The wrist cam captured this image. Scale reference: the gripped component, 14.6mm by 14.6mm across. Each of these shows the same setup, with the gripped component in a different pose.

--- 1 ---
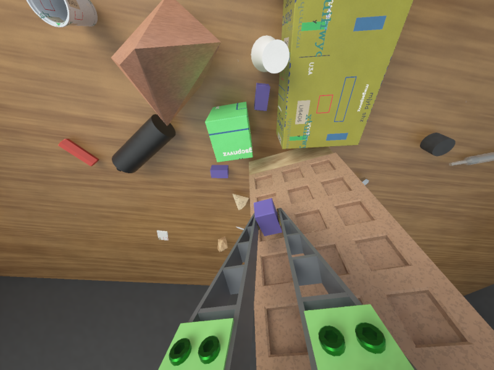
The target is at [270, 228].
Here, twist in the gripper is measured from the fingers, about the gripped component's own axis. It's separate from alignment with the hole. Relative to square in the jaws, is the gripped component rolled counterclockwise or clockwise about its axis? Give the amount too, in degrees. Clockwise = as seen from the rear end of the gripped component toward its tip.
0°
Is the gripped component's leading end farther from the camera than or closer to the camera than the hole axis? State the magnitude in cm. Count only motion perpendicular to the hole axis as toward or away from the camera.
closer, 0.58 cm

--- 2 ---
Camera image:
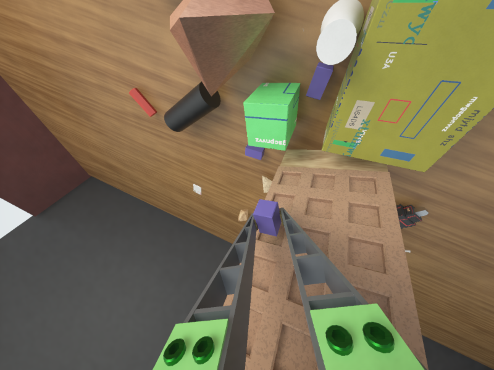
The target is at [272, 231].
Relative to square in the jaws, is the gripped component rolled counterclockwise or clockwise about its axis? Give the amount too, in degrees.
clockwise, 25°
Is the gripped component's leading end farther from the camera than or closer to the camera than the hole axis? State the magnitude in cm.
closer, 0.19 cm

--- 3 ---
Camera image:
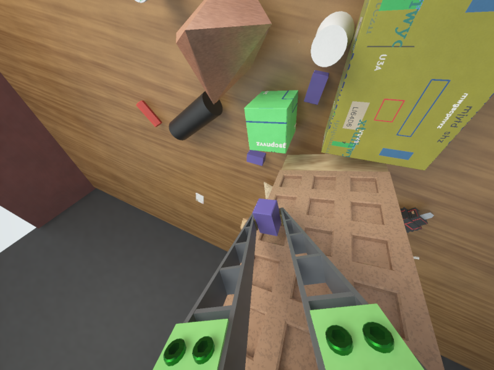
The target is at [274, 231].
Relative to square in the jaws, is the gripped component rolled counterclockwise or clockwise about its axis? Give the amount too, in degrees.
clockwise, 24°
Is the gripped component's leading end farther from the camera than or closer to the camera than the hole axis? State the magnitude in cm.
closer, 0.21 cm

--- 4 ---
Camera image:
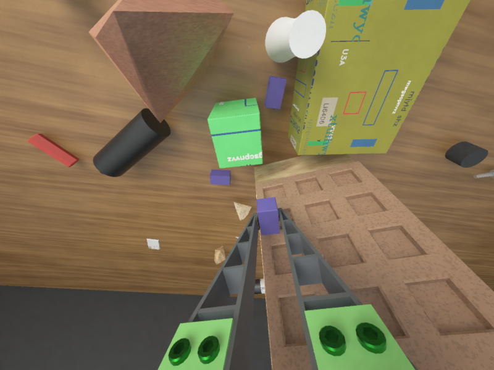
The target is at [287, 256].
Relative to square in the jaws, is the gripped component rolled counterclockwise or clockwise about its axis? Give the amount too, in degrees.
0°
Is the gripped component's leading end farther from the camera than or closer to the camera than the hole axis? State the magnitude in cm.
farther, 2.65 cm

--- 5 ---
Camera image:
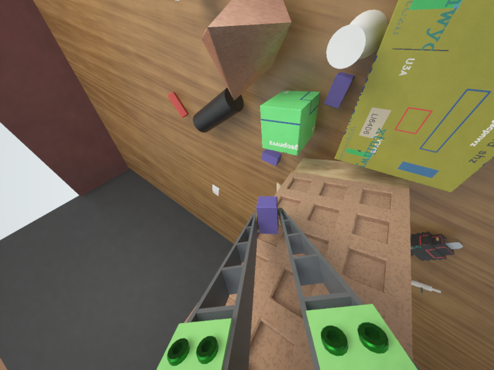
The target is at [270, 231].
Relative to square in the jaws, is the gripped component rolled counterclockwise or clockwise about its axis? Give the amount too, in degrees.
clockwise, 9°
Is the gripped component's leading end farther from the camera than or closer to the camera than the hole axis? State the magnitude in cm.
closer, 0.44 cm

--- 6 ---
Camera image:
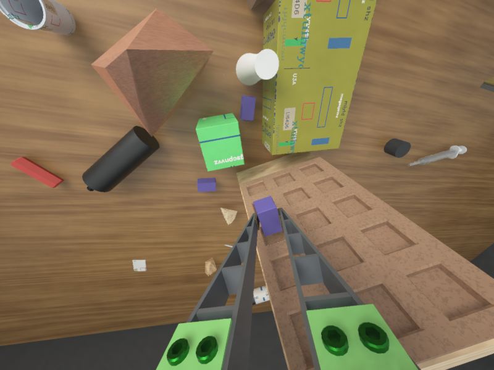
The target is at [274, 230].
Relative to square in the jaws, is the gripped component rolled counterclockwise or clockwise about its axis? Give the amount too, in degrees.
counterclockwise, 11°
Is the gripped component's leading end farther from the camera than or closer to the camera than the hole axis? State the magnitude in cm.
closer, 0.13 cm
